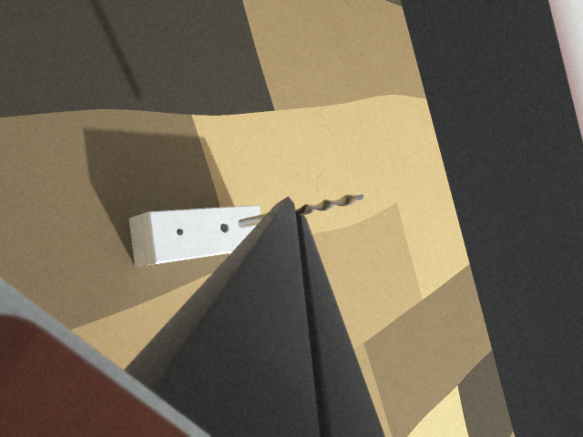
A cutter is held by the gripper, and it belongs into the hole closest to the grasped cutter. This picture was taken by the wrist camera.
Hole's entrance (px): (224, 227)
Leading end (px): (241, 223)
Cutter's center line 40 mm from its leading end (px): (332, 203)
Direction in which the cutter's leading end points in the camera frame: [-0.68, 0.15, 0.72]
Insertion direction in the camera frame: [-0.68, 0.15, 0.71]
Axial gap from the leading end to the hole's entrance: 9.4 mm
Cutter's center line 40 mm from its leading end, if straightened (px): (332, 203)
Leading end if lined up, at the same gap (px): (241, 223)
